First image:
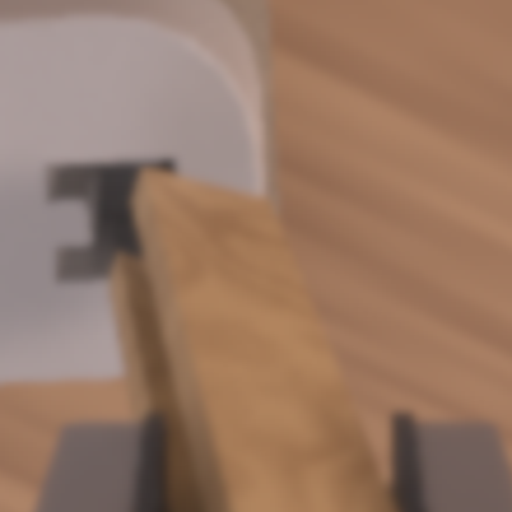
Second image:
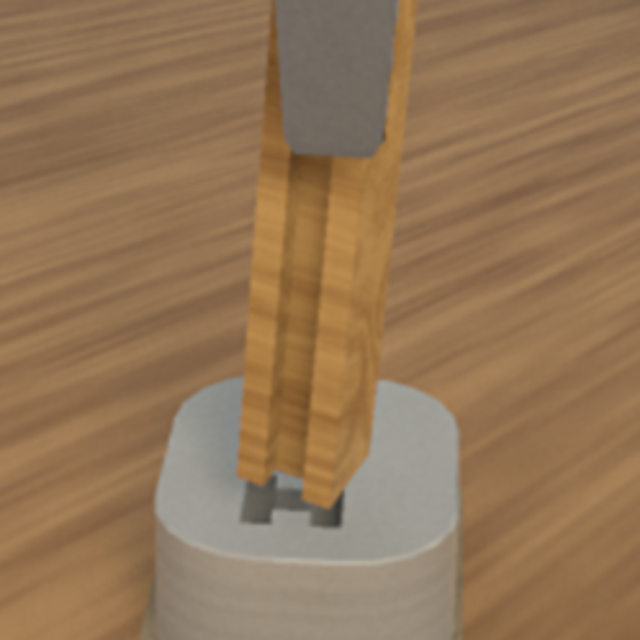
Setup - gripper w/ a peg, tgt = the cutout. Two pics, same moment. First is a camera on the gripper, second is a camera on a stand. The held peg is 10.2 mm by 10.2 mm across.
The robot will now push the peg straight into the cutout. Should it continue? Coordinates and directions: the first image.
No. Tilt the peg's tail end 7° to the left and 5° further from the camera, pivoting on its leading end. Twist it 20° anticlockwise, as seen from its tail end. Move the peg 5.9 mm to the left and 2.5 mm further from the camera. Then guide it straight in.

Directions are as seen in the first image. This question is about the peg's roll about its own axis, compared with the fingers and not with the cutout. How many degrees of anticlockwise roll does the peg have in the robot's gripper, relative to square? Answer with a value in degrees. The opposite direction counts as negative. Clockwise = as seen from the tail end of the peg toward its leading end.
-17
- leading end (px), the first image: (187, 241)
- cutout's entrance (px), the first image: (115, 222)
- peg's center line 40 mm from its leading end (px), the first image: (254, 470)
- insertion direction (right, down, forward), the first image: [0.03, -0.51, 0.86]
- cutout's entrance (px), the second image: (293, 499)
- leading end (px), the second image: (303, 467)
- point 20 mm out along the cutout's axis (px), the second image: (297, 325)
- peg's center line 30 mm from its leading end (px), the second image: (326, 214)
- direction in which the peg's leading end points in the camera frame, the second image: [-0.07, 0.89, 0.45]
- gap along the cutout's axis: 7.2 mm
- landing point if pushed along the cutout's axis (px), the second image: (302, 530)
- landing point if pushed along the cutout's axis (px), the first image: (190, 203)

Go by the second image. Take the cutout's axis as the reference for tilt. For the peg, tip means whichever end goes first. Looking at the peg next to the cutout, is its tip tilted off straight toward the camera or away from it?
Its tip is tilted off away from the camera.

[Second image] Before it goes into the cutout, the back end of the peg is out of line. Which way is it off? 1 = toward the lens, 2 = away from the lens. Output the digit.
1

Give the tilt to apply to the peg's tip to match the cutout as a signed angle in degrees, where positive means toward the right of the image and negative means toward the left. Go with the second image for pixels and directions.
+3°
